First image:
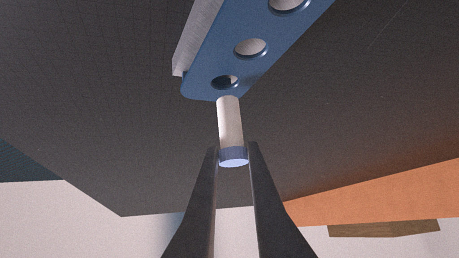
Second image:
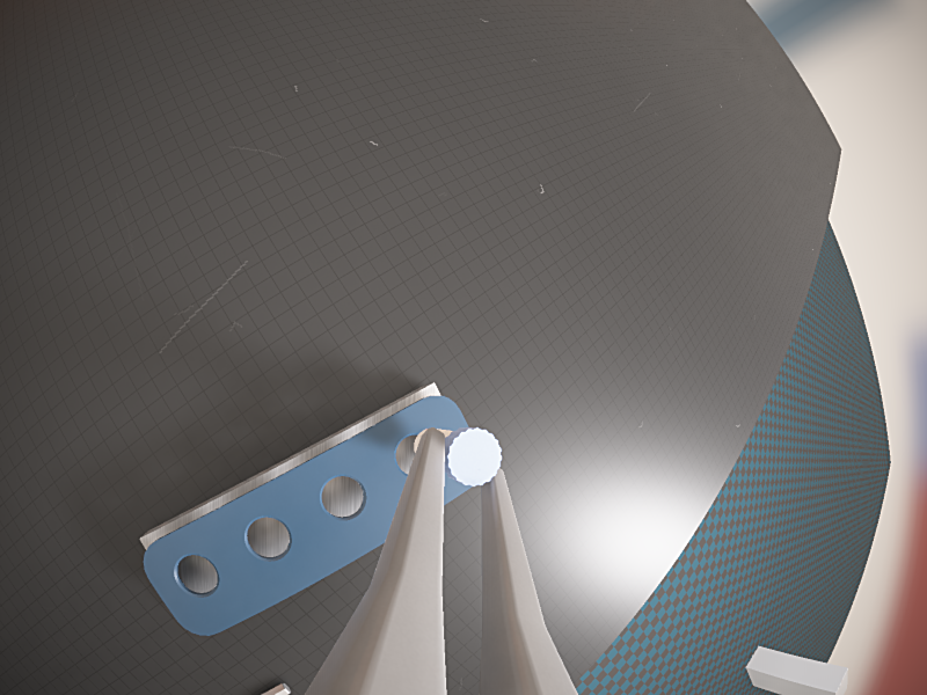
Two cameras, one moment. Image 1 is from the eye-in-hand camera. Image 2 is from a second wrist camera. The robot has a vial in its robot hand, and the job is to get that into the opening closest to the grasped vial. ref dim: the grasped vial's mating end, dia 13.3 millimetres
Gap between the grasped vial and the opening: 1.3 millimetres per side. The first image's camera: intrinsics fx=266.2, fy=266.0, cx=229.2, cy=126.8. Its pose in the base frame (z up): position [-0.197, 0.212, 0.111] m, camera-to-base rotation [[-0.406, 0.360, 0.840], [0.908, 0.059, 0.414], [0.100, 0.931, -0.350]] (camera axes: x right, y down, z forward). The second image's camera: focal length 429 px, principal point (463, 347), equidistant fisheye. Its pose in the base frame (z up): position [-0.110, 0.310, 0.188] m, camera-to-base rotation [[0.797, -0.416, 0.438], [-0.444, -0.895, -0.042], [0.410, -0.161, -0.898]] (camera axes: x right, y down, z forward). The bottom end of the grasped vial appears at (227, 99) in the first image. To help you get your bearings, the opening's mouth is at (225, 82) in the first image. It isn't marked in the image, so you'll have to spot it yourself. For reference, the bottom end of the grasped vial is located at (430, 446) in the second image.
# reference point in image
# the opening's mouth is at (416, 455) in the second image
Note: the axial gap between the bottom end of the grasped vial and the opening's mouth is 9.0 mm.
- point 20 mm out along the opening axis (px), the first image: (228, 113)
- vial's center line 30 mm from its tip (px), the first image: (232, 146)
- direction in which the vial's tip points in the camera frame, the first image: [-0.10, -0.92, 0.39]
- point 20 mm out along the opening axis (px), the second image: (434, 459)
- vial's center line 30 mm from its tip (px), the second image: (462, 454)
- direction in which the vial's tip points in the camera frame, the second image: [-0.39, 0.13, 0.91]
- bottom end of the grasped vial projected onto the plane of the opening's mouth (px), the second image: (422, 444)
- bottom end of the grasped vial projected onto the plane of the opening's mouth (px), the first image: (225, 86)

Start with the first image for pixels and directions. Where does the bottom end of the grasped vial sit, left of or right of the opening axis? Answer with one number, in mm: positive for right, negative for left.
0.2

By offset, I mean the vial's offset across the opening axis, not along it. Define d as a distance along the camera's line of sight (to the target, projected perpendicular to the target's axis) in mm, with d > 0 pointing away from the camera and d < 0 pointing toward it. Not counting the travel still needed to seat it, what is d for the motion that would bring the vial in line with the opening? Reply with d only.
-4.8

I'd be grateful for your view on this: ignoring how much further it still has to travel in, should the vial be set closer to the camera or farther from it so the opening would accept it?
closer

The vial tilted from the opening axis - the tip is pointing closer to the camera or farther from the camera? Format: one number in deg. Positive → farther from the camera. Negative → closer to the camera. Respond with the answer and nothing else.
2

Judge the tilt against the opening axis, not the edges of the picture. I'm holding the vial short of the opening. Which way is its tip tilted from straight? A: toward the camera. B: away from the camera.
B
